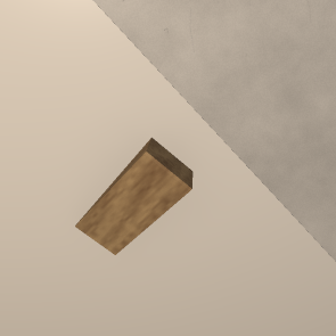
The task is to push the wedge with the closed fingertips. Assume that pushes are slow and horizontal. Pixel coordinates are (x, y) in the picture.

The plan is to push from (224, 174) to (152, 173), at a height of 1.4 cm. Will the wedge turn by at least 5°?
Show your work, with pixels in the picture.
In the picture, it goes mostly left.
The center of mass is at (141, 193).
The push's line passes above the center of mass.
Pushing left, above the center of mass, turns it counterclockwise.
Answer: Yes
